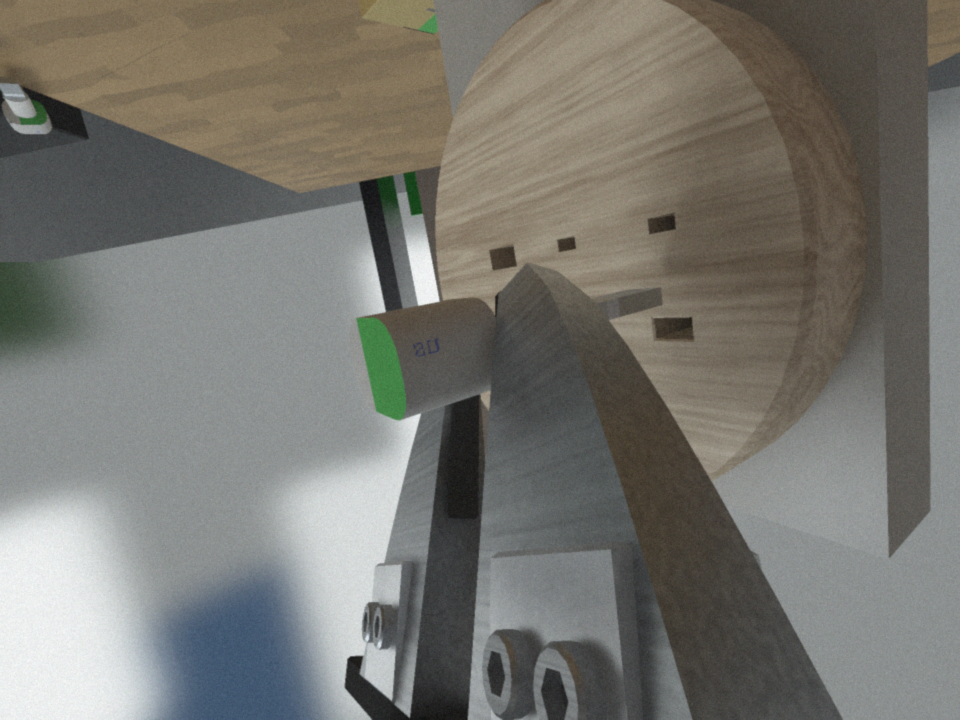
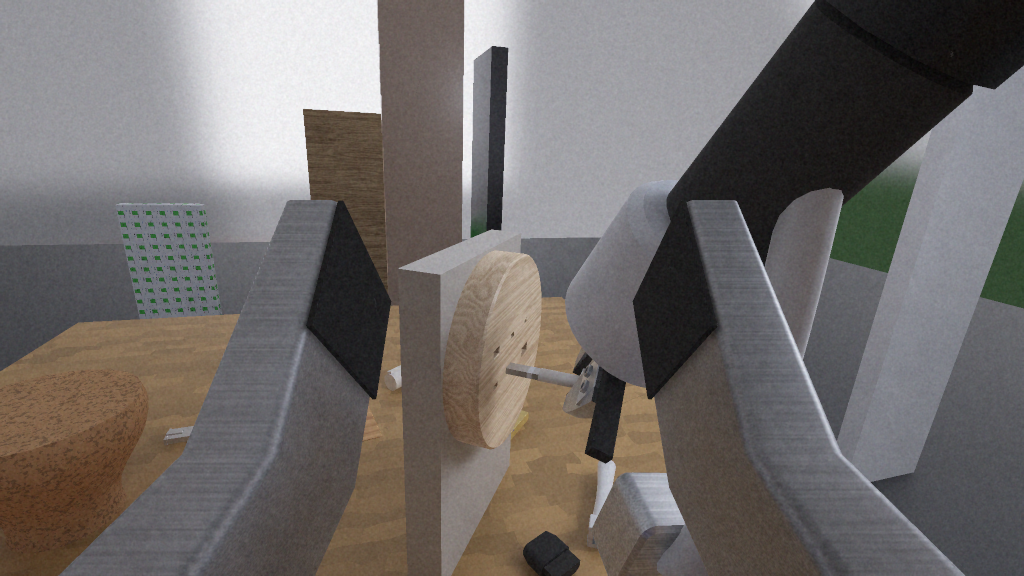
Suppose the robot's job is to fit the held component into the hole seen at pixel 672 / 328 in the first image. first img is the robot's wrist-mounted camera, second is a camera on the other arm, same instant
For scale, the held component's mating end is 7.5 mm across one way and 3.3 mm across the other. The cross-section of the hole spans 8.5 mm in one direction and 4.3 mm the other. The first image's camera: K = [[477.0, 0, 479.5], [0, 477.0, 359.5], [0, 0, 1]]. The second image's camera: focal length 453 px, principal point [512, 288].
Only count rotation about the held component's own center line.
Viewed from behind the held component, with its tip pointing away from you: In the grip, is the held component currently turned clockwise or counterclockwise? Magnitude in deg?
Clockwise, 27 deg
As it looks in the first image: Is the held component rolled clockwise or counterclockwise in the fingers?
Clockwise
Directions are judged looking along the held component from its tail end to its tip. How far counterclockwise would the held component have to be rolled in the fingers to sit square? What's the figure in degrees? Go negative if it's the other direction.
+27
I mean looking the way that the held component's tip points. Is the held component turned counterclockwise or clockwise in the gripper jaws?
Clockwise
